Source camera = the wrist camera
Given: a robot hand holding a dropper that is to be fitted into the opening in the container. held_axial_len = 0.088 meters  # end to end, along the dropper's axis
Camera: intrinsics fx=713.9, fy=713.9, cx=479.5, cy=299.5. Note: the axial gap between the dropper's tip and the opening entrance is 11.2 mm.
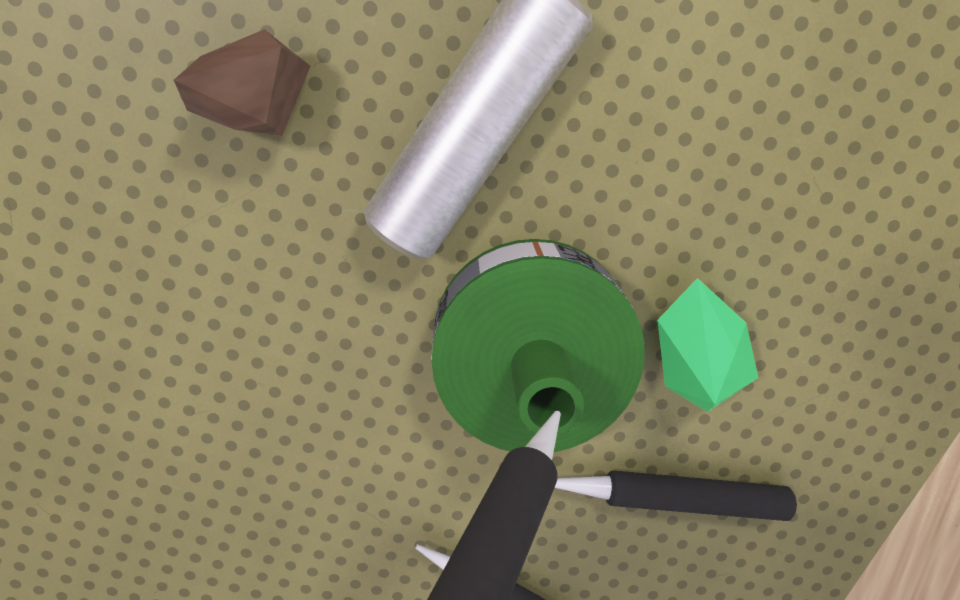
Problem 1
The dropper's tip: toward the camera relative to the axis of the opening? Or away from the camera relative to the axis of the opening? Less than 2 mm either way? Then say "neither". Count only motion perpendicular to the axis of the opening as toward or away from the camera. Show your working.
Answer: Tip at (557, 413), opening at (551, 408)
Gap along the axis ≈ 11.2 mm
Pushed straight in, it lands at (551, 392)
Its miss has a component of 15.4 px toward the camera
Scale that way ≈ 3.5 px/mm
Offset = 15.4 / 3.5 = 4.4 mm
Answer: Toward

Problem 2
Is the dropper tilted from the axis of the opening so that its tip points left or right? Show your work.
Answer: Tip at (557, 413)
50 mm back along its center line: (492, 550)
If it were straight, that would be at (596, 554)
The difference has a component of 100.1 px left
At about 5.72 px/mm, that's 100.1 / 5.72 = 17.5 mm
Its rear end leans asin(17.5 / 50) = 20° that way, so its tip points right
Answer: Right

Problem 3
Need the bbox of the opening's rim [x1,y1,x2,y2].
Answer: [527, 387, 574, 429]

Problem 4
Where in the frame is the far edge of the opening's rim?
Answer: (556, 428)

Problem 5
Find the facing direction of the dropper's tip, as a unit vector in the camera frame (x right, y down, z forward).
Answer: [0.32, -0.34, 0.88]

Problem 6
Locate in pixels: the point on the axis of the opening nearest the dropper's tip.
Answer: (557, 430)

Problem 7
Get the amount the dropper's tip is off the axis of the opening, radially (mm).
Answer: 4.5
